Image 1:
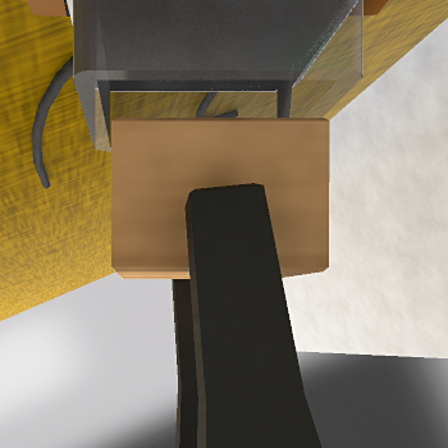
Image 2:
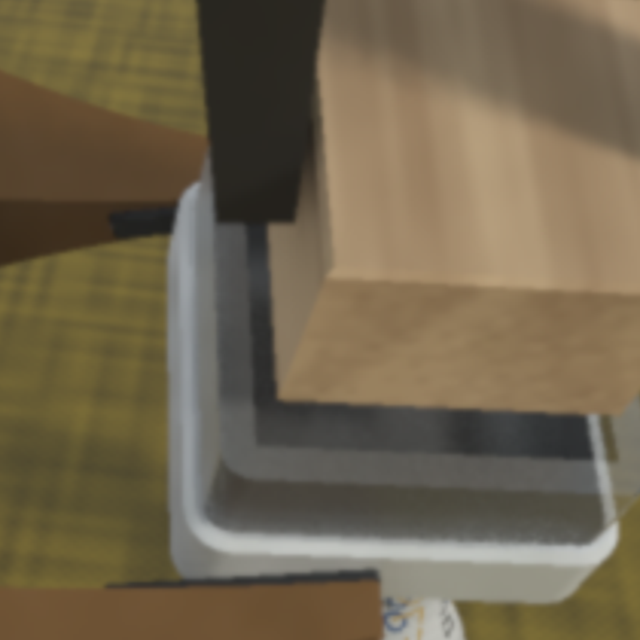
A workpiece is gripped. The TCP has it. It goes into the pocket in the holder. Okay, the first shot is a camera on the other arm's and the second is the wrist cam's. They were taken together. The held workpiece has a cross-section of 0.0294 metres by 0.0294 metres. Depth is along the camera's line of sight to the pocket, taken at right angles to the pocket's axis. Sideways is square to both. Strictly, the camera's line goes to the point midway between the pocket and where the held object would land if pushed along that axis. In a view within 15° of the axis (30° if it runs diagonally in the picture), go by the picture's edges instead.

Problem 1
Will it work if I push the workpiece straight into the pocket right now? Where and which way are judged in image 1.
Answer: Yes. It's lined up and straight, so guide it straight in.
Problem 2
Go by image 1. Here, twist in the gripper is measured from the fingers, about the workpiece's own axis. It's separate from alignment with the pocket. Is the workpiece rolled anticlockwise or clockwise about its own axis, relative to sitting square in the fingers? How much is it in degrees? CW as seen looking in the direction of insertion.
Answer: 0.0 deg
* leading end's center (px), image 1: (207, 146)
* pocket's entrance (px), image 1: (203, 119)
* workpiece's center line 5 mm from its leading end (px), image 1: (207, 177)
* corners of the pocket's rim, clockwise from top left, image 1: (96, 79), (337, 79), (277, 147), (110, 147)
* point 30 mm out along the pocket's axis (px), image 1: (202, 304)
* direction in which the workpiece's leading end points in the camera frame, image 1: [0.00, -1.00, -0.02]
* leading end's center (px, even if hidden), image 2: (430, 262)
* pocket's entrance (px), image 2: (420, 293)
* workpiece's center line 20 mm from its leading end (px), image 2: (496, 129)
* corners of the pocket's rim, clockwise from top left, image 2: (241, 142), (562, 162), (619, 461), (255, 445)
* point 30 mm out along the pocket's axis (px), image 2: (521, 92)
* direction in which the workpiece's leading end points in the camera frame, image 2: [-0.10, 0.55, 0.83]
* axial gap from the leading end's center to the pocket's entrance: 4 mm
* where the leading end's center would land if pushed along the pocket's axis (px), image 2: (417, 287)
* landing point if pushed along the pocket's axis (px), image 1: (207, 119)
